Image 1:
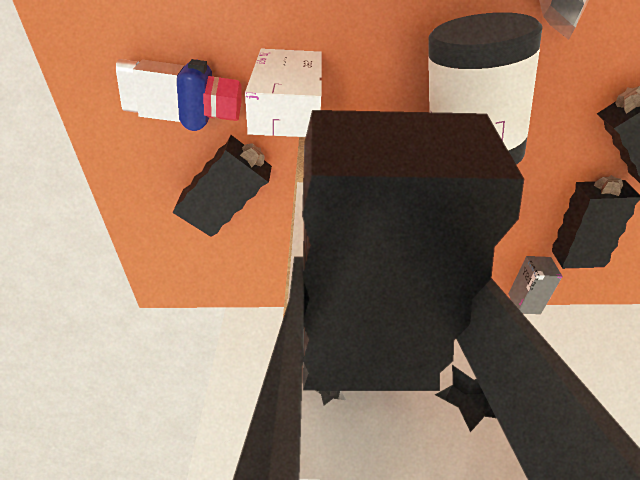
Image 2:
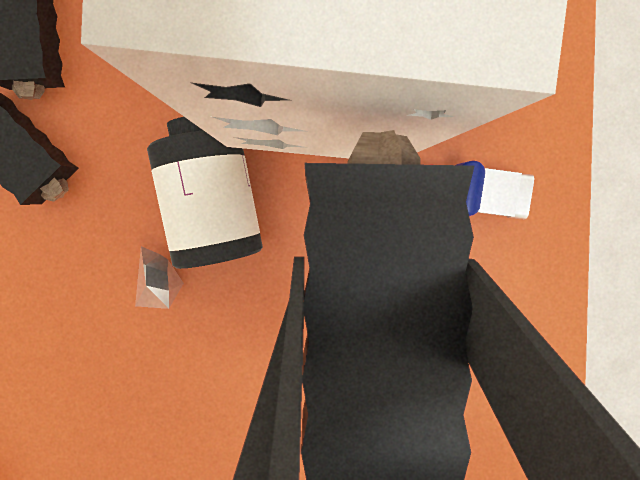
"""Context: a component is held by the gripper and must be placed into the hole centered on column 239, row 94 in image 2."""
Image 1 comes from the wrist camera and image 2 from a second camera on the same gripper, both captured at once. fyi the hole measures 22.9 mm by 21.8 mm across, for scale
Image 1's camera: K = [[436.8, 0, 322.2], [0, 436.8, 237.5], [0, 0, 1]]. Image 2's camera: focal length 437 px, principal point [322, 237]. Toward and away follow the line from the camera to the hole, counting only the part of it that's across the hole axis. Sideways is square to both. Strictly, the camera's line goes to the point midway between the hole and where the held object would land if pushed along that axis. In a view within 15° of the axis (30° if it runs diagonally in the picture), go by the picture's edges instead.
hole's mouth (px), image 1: [472, 396]
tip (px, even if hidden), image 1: [364, 368]
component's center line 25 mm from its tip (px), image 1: [374, 320]
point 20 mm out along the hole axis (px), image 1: [495, 358]
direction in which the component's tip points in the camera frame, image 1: [-0.03, 0.72, 0.70]
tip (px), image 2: [381, 135]
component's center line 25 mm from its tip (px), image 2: [380, 238]
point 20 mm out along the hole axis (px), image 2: [233, 182]
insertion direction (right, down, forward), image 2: [0.09, -0.99, -0.08]
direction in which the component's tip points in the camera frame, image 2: [0.01, -1.00, 0.00]
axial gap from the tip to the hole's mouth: 5.3 mm
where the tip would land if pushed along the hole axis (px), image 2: [383, 113]
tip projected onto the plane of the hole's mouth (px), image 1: [362, 378]
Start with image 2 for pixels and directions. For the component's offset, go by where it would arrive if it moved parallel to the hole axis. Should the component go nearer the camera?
Yes
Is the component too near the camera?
No
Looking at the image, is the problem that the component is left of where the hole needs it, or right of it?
It's right of it.
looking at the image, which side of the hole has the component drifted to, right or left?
right
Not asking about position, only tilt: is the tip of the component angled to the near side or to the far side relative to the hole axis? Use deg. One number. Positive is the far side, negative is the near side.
5
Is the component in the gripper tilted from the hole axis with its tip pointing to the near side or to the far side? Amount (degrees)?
5 degrees to the far side
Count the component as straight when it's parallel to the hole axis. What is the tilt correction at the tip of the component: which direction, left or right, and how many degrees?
Right, 4°
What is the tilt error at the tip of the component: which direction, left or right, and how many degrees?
Left, 4°
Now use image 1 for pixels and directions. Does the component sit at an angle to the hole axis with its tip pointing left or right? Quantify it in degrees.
1 degree right
